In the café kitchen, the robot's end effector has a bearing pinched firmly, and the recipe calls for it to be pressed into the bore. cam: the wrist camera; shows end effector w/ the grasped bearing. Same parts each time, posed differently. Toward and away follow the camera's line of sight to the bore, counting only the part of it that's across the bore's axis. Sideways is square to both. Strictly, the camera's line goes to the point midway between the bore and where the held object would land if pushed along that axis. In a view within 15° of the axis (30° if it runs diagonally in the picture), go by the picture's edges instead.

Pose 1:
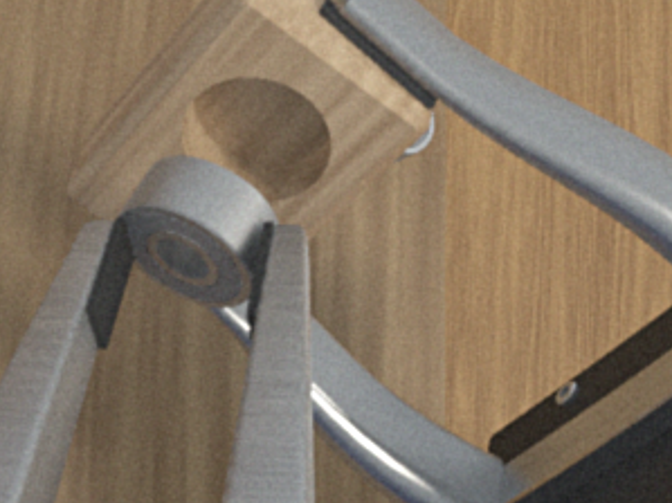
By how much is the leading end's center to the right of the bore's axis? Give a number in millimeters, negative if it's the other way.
-3
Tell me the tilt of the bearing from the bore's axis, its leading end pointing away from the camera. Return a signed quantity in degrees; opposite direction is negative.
-16
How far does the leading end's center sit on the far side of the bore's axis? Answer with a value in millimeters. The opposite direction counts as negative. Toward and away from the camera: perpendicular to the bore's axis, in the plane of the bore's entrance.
6
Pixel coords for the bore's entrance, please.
(255, 141)
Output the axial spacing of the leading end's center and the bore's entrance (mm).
9

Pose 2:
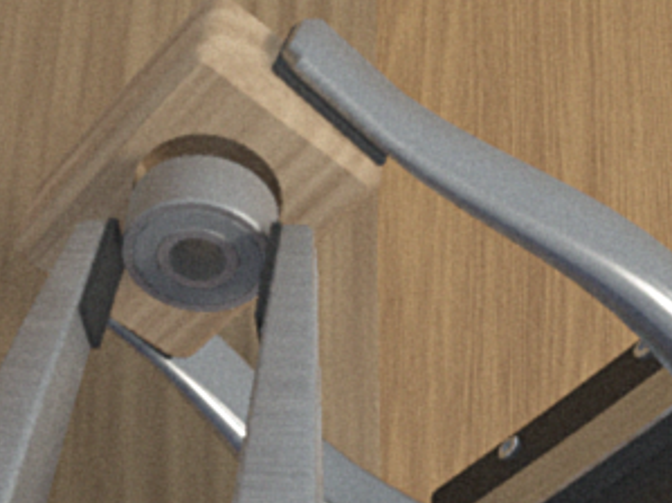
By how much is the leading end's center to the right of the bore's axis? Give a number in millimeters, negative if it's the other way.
0
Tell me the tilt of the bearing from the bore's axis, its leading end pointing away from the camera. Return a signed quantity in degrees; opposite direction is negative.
-5
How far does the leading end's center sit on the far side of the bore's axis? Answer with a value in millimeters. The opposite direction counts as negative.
0
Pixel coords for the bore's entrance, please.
(206, 198)
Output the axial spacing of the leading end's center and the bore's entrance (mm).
4

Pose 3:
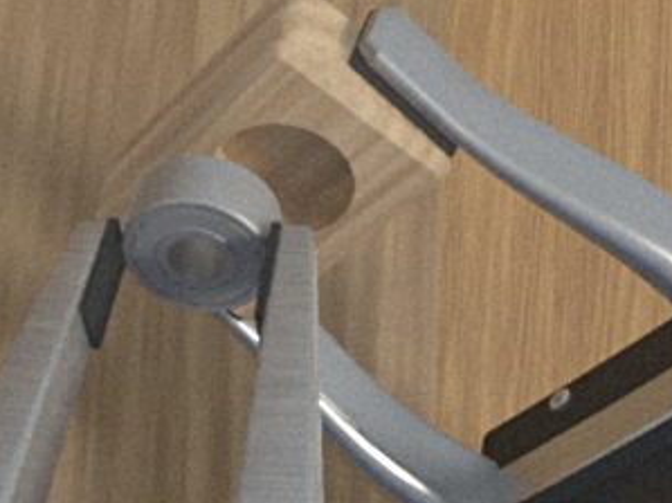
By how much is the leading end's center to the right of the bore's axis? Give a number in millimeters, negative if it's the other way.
-9
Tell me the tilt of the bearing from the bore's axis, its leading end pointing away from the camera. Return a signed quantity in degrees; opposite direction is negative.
1
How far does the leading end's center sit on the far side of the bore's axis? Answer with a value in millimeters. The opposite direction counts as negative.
-1
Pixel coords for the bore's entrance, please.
(282, 181)
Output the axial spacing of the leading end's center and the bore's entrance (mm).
11

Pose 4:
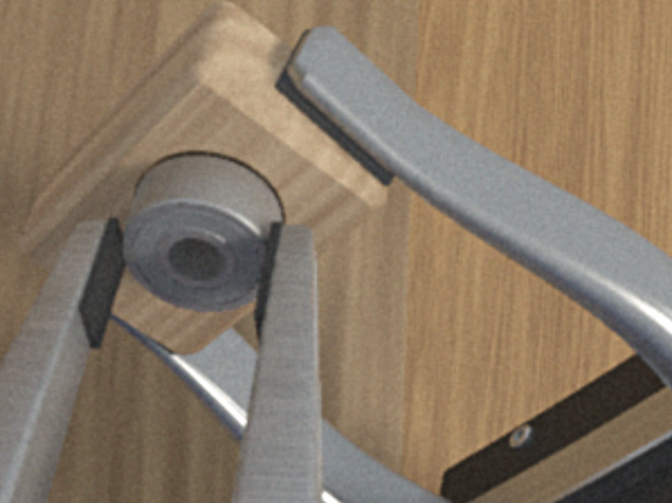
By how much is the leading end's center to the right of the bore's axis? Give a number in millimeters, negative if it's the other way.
0
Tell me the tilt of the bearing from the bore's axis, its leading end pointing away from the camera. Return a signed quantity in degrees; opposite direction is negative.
0
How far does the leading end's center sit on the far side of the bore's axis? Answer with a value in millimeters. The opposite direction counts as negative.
0
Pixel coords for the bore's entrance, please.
(208, 211)
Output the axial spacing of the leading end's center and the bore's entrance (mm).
1

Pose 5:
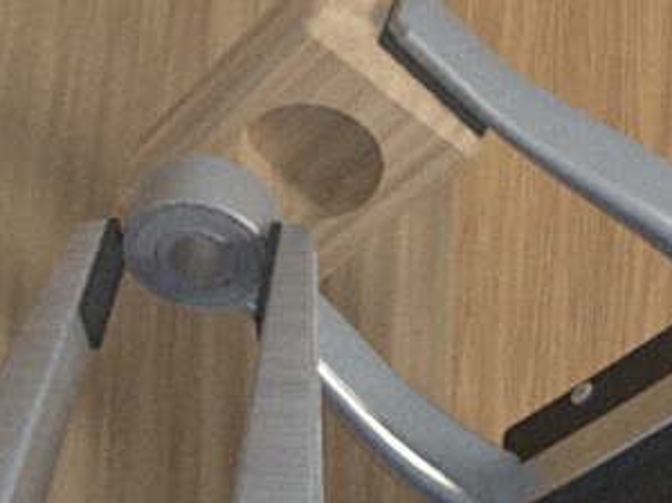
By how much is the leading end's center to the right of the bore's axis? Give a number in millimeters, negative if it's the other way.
-12
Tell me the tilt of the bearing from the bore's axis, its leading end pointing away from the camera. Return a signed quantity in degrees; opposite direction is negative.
0
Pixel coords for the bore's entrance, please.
(309, 163)
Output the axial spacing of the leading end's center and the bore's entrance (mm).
11

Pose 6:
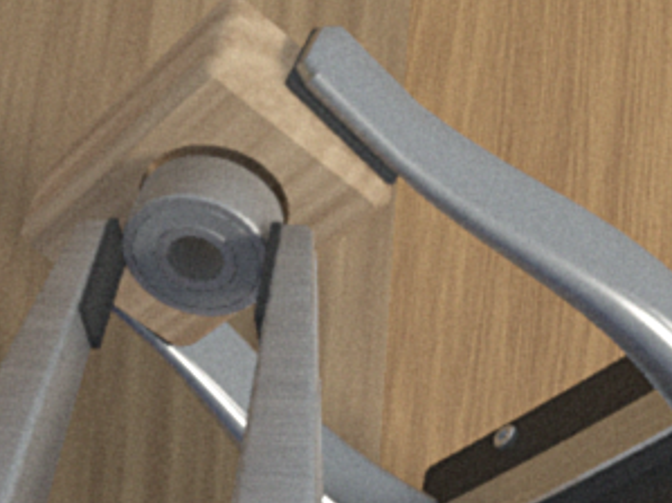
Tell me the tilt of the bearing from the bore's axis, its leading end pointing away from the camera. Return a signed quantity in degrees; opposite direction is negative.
4
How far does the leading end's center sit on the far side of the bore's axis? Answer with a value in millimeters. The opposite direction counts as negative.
0
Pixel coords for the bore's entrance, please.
(213, 205)
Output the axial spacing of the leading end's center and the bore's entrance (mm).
2

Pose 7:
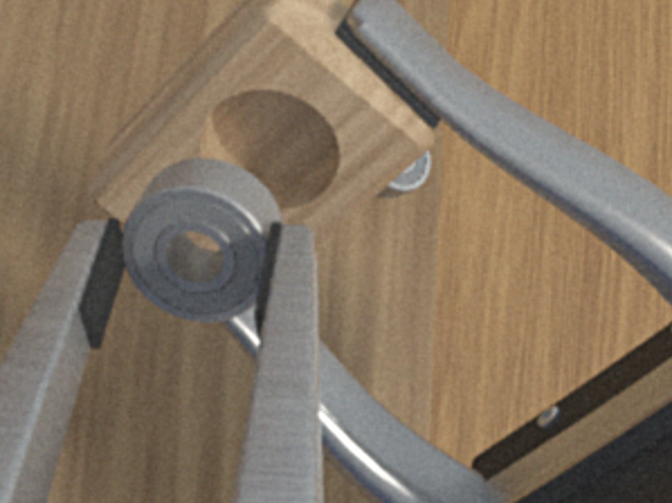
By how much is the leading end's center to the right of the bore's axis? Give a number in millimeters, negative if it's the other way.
-5
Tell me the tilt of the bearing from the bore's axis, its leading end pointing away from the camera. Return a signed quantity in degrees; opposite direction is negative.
7
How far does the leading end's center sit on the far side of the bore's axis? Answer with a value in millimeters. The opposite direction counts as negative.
2
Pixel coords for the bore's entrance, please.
(269, 151)
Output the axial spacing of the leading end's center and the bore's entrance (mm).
18

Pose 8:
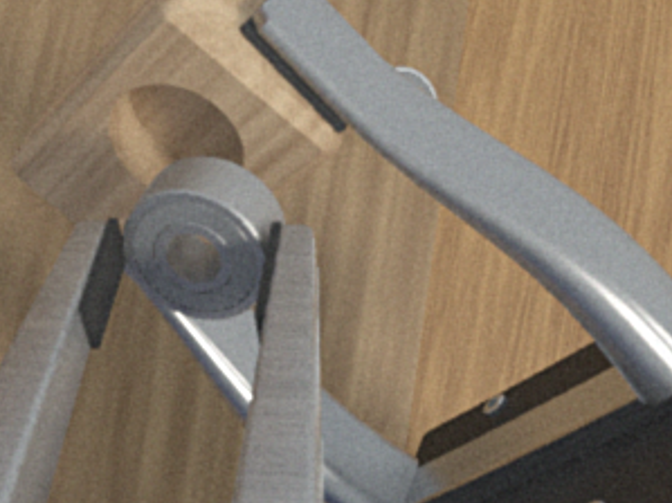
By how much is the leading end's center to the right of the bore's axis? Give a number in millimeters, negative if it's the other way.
10
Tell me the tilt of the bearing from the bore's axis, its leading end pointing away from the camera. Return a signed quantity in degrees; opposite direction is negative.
9
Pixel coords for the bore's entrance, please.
(175, 143)
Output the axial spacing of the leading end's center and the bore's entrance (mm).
13
